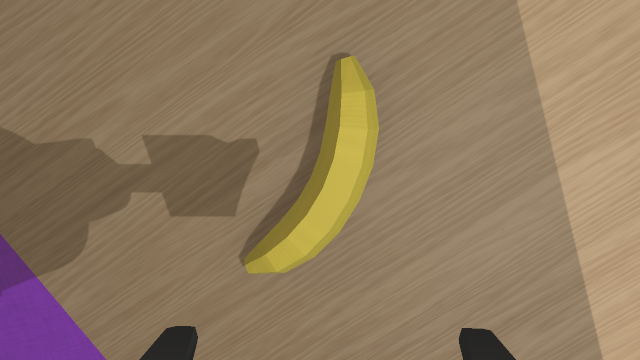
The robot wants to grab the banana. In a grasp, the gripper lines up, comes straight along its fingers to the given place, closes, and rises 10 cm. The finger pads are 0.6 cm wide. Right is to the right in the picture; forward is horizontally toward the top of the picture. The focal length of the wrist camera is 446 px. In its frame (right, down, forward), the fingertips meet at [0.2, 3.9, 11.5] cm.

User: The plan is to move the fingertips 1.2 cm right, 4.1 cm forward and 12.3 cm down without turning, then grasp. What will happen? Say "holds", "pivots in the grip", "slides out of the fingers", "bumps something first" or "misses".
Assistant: holds

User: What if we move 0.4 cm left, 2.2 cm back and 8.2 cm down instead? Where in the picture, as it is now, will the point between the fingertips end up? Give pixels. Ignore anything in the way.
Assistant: [318, 279]

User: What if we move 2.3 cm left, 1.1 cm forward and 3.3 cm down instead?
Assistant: [258, 247]

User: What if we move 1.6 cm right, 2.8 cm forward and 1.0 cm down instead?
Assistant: [387, 217]

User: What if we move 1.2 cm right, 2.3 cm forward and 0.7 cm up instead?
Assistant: [381, 257]
